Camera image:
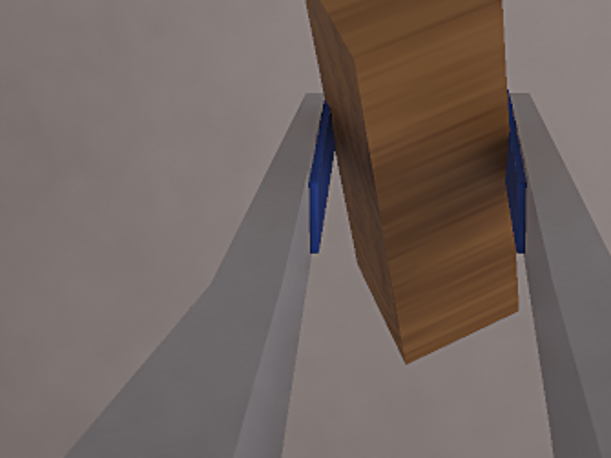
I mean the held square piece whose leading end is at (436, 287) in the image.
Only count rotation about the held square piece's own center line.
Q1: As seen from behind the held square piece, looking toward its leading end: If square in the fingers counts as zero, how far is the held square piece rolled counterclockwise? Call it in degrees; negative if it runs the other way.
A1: 25
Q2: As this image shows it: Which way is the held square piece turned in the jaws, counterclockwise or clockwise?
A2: Counterclockwise
